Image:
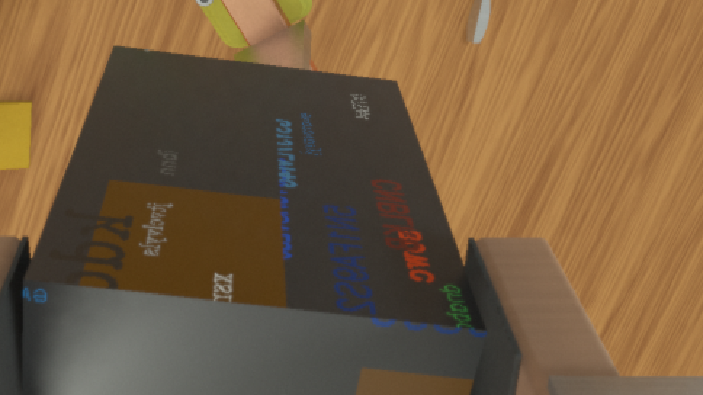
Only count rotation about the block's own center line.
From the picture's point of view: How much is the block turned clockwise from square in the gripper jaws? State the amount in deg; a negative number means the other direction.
+7
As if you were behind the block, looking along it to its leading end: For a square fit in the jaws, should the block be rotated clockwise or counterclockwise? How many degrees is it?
Counterclockwise, 7 degrees
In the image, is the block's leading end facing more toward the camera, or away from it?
Away
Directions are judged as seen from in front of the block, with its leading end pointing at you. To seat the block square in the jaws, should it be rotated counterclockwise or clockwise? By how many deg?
Clockwise, 7 degrees
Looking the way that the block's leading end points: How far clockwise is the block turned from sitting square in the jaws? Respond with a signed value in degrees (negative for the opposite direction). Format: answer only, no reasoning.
+7
